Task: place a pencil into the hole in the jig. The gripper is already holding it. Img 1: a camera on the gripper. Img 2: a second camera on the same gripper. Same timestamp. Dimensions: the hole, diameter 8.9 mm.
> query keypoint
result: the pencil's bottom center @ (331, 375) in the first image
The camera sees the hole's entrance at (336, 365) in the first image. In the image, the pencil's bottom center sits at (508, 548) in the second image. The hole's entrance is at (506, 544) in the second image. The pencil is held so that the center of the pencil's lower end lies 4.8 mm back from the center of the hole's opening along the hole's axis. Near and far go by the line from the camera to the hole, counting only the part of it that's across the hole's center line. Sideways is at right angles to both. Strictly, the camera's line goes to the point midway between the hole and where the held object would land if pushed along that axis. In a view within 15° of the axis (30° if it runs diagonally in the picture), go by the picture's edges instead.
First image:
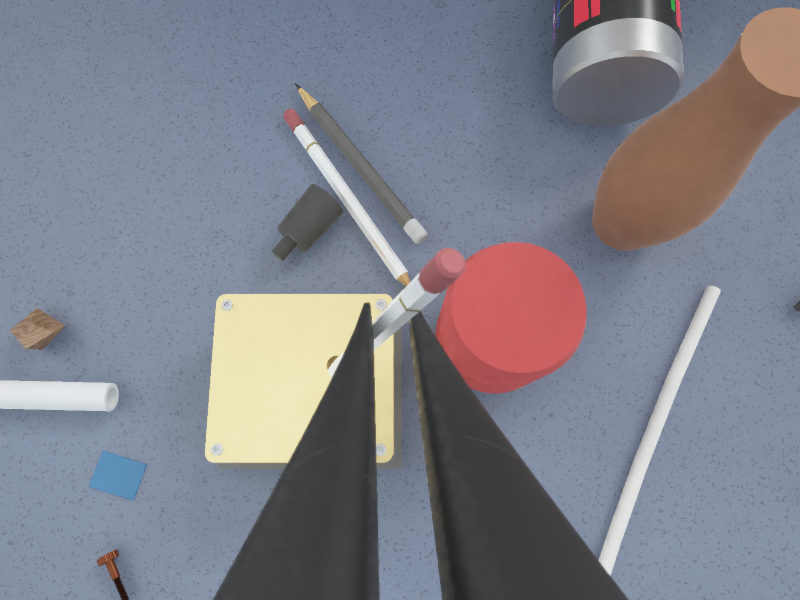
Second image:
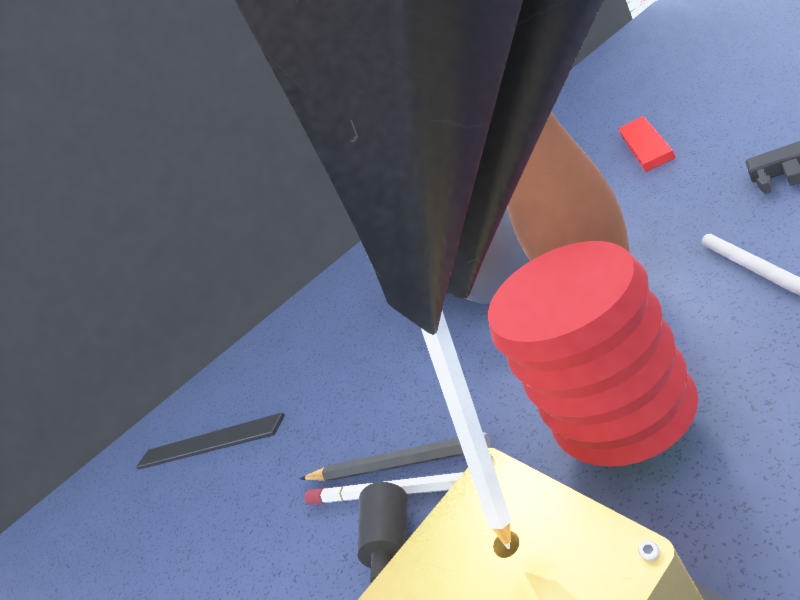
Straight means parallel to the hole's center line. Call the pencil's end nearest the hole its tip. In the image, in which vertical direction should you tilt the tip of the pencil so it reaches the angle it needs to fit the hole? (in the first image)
Up
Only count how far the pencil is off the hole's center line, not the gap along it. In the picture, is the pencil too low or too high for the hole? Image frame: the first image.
It's too low in the picture.
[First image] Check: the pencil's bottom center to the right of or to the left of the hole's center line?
Left
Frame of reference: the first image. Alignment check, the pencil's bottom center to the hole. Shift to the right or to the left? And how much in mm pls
Right, 1.4 mm
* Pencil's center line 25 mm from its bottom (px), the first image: (345, 362)
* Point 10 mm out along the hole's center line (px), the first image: (333, 362)
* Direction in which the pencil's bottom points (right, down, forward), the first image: [-0.32, 0.31, 0.89]
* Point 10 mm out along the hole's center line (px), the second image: (491, 525)
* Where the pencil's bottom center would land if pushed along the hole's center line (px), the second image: (515, 556)
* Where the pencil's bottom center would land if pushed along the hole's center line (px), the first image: (333, 377)
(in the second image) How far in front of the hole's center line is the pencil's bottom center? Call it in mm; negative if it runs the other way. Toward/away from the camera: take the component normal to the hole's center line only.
5.6
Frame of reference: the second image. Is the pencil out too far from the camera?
No
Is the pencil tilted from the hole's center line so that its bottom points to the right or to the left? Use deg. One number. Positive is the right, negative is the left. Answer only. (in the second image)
-17
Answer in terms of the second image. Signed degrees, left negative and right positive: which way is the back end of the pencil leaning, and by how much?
+17°
